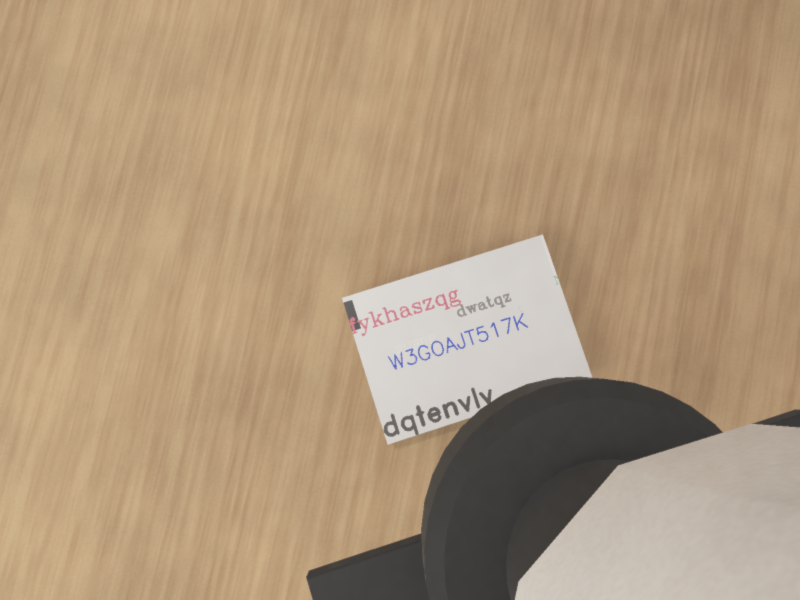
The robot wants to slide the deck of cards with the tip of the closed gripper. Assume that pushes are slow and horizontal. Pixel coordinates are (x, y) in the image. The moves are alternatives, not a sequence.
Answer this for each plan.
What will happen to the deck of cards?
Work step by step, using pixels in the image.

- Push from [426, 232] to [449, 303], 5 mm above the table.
Center of mass: [464, 338]
Looking along the push, its line passes 1 mm right of the center of mass.
That leaves almost no lever to turn it.
Answer: It slides along with almost no turn.

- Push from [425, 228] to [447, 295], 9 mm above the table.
Center of mass: [464, 338]
Looking along the push, its line passes 1 mm right of the center of mass.
That leaves almost no lever to turn it.
Answer: It slides along with almost no turn.

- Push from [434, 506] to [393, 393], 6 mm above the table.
Center of mass: [464, 338]
Looking along the push, its line passes 34 mm left of the center of mass.
Pushing on the left turns it clockwise.
Answer: It slides, and turns clockwise by about 20° (seen from above).

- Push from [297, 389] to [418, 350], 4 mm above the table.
Center of mass: [464, 338]
Looking along the push, its line passes 1 mm left of the center of mass.
That leaves almost no lever to turn it.
Answer: It slides along with almost no turn.

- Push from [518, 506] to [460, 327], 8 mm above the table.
Center of mass: [464, 338]
The line of the push goes through the center of mass.
That leaves almost no lever to turn it.
Answer: It slides along with almost no turn.

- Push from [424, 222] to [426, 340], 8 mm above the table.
Center of mass: [464, 338]
Looking along the push, its line passes 15 mm right of the center of mass.
Pushing on the right turns it counterclockwise.
Answer: It slides, and turns counterclockwise by about 20° (seen from above).
